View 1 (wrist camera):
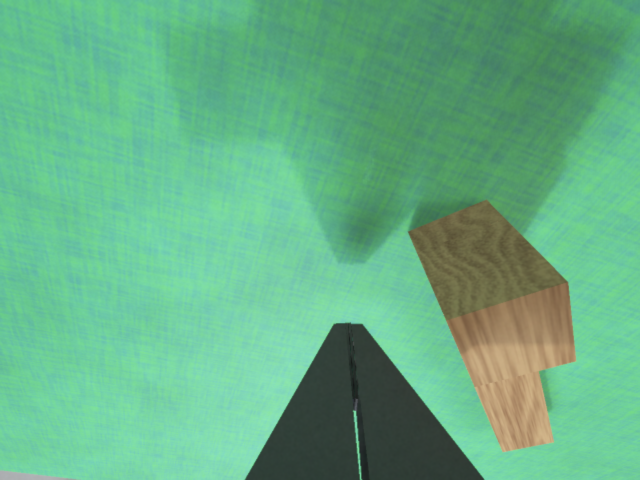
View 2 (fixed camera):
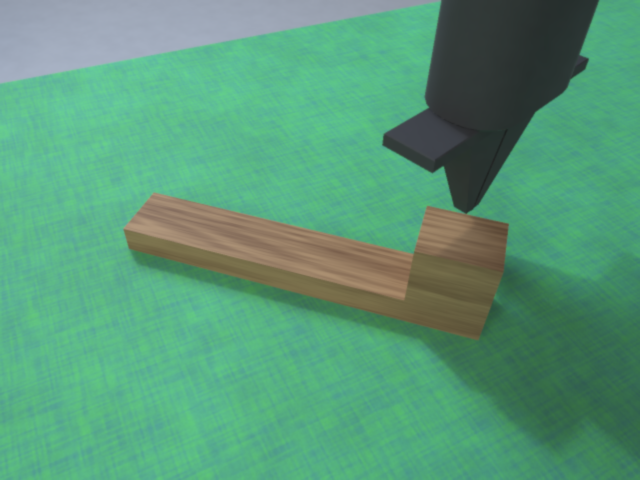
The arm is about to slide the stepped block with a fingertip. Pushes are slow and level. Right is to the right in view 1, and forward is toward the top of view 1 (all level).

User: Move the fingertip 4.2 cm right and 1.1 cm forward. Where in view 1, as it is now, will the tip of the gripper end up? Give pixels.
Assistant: (468, 308)

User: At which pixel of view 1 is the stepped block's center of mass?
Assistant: (495, 346)

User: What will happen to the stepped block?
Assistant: It slides, and turns clockwise by about 15° (seen from above).

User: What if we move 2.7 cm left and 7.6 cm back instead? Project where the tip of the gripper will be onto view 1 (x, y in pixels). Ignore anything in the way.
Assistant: (287, 428)

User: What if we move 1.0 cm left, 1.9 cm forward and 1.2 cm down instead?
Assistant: (320, 268)
